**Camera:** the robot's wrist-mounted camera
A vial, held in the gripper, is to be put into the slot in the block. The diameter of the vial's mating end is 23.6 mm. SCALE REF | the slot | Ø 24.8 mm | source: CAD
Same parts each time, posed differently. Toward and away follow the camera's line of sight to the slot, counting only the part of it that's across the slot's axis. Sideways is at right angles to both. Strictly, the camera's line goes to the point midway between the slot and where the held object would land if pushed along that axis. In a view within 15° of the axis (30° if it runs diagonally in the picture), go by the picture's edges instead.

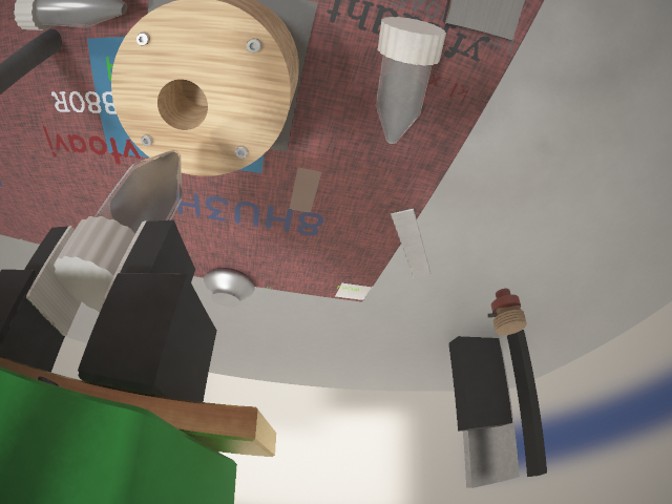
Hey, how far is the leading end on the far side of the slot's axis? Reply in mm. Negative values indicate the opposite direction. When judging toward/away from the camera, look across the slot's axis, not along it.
+8.2
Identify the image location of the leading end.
(174,155)
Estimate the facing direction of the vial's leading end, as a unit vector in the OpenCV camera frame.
[0.02, -0.74, 0.67]

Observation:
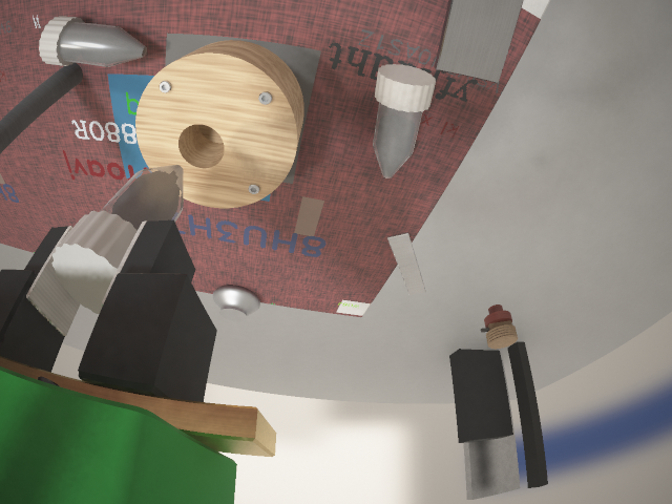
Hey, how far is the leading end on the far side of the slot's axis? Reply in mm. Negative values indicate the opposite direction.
-2.2
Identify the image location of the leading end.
(177,170)
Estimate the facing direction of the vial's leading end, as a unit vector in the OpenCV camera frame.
[0.00, -0.64, 0.77]

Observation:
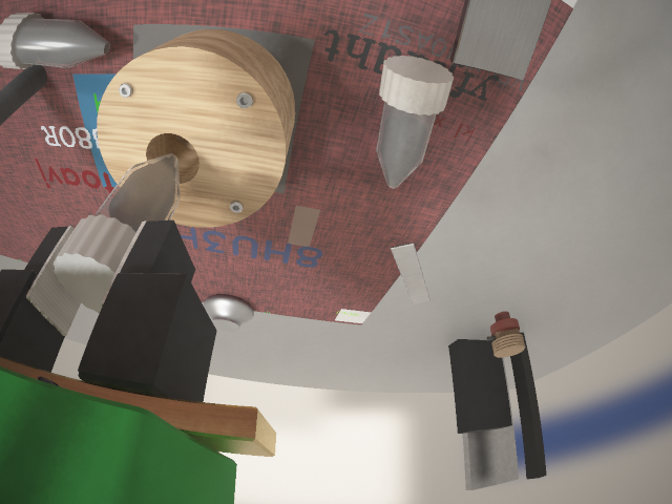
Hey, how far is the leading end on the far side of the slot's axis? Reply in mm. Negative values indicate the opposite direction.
0.0
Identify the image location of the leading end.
(171,159)
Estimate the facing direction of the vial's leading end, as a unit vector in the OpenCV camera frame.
[-0.02, -0.72, 0.70]

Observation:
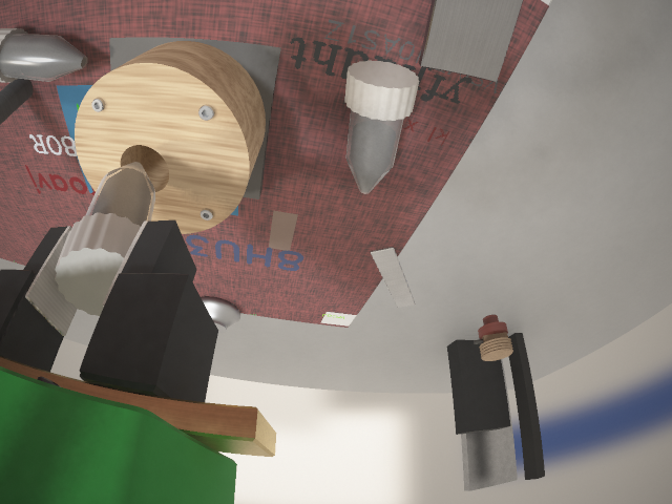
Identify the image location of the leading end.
(136,167)
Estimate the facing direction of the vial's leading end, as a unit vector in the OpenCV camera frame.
[-0.31, -0.67, 0.67]

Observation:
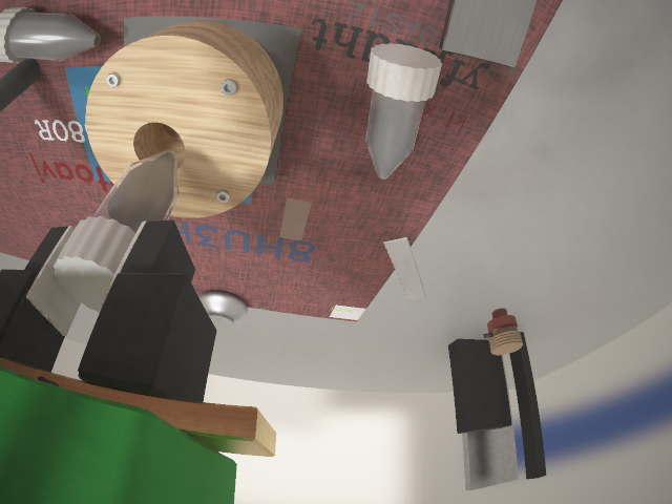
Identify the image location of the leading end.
(169,156)
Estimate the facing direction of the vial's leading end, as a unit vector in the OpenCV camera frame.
[-0.02, -0.74, 0.67]

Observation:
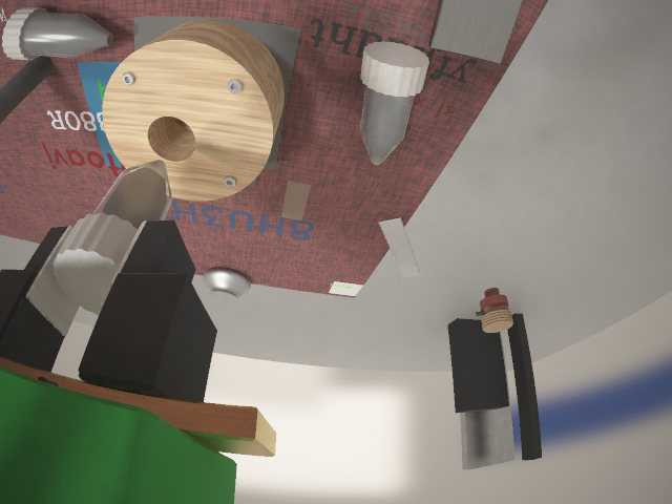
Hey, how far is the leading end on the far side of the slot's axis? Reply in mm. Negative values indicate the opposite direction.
+0.9
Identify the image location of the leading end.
(159,165)
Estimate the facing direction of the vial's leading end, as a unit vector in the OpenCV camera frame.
[-0.13, -0.68, 0.72]

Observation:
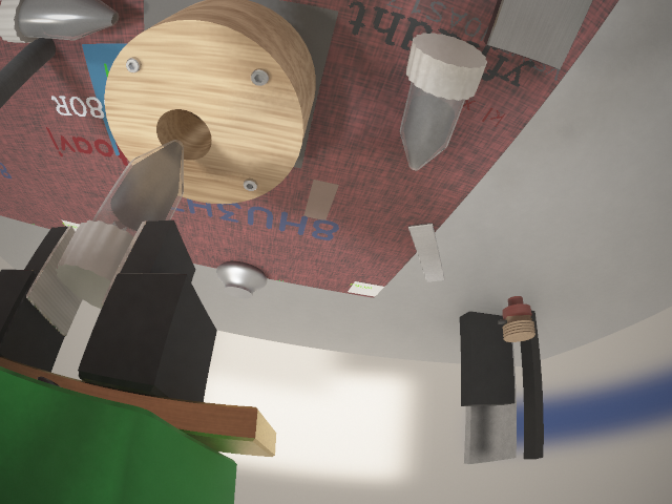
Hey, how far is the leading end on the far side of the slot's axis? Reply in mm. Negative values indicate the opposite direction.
+3.8
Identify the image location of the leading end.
(177,145)
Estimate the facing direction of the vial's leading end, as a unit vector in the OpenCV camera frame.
[0.07, -0.80, 0.60]

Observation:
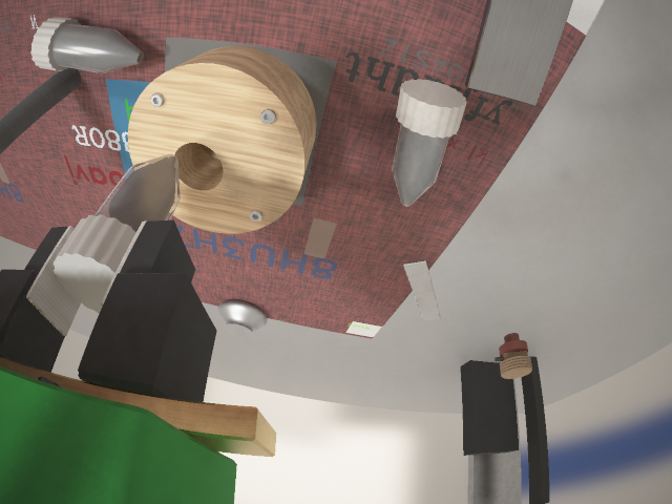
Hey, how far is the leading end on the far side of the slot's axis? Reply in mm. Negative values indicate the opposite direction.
-1.6
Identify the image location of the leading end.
(171,159)
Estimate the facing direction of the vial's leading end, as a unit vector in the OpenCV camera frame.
[-0.02, -0.72, 0.70]
